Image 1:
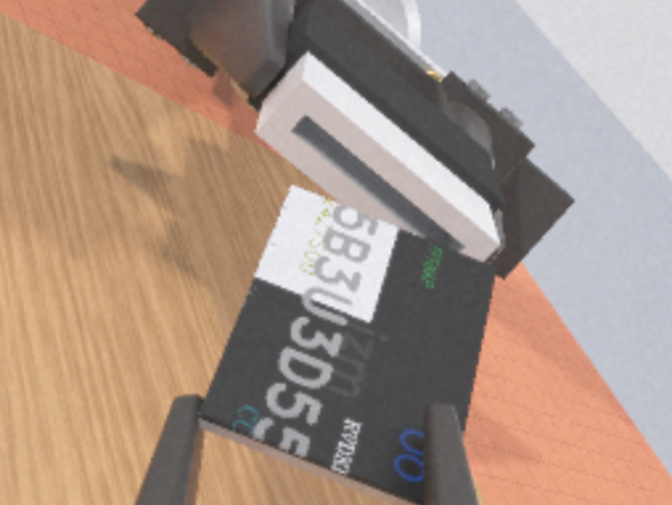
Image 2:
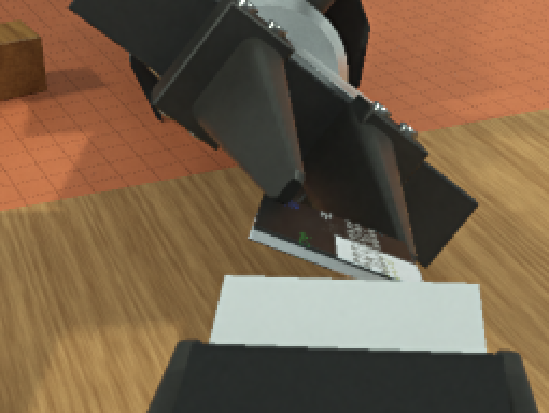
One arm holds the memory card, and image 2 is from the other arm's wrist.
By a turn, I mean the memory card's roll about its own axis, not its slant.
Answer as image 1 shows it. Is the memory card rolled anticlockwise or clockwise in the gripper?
Clockwise
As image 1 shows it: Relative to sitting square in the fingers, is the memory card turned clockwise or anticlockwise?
Clockwise
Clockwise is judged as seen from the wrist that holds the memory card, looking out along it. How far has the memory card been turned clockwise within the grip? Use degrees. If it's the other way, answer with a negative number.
17
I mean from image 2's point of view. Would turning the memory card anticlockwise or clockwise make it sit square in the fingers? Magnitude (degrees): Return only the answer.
17 deg clockwise
